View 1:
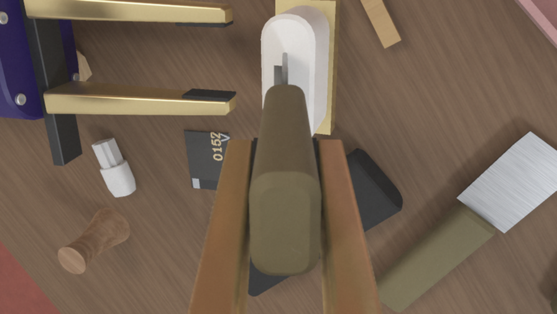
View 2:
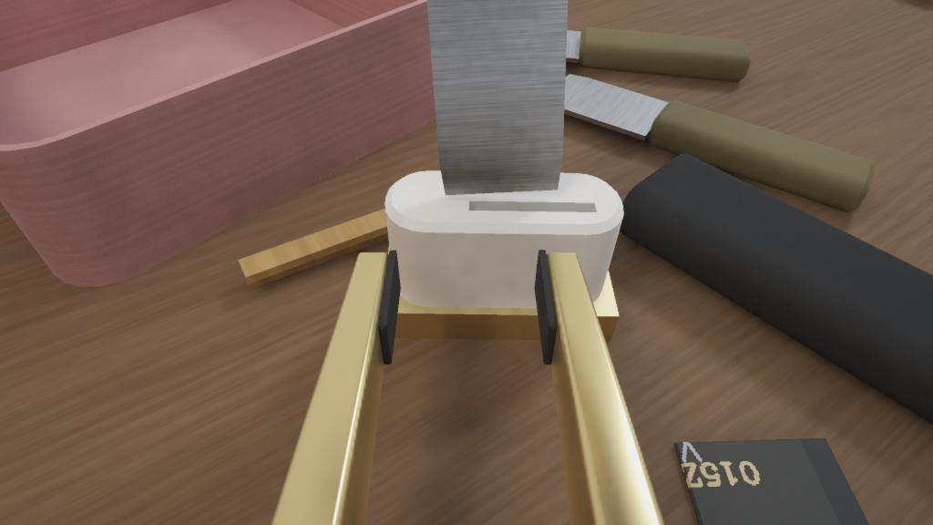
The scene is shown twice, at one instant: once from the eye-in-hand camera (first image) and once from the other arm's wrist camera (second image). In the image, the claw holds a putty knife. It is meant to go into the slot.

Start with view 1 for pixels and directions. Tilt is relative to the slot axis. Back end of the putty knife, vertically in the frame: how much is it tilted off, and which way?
4°, up
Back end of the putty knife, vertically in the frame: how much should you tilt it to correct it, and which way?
4°, down
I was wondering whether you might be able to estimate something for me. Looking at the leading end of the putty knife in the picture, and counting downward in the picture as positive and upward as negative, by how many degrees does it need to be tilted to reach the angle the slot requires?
-4°
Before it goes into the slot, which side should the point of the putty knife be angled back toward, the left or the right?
It should be angled back toward the right.
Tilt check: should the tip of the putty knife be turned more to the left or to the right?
right
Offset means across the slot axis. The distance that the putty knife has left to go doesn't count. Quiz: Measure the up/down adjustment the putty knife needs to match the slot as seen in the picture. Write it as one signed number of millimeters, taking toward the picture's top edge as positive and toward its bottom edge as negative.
-7 mm
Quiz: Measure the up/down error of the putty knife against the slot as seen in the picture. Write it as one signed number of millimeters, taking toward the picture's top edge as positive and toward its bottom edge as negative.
+7 mm
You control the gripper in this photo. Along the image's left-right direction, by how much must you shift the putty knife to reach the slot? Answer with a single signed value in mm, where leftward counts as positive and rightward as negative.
+3 mm
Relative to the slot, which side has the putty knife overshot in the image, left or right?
Right
